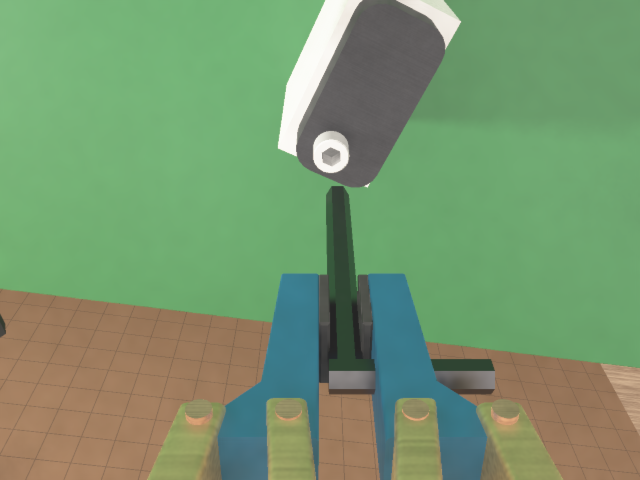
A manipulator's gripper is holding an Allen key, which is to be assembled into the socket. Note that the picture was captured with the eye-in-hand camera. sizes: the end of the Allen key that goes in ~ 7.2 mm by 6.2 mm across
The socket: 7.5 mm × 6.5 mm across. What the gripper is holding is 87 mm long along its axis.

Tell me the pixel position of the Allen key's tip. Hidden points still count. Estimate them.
(337, 194)
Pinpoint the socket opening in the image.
(331, 156)
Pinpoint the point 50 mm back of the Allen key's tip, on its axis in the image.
(341, 285)
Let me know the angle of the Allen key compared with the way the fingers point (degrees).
0 degrees
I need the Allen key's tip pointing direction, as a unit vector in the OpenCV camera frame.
[0.00, -0.50, 0.87]
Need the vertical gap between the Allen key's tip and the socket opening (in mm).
34 mm
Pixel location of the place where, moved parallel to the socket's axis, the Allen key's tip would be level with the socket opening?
(335, 152)
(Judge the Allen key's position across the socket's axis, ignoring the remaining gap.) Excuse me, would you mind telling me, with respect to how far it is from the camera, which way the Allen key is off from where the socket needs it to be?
Too near the camera
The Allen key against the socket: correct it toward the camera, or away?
away
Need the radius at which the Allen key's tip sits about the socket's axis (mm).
2 mm
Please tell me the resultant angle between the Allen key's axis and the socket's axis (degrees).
0 degrees
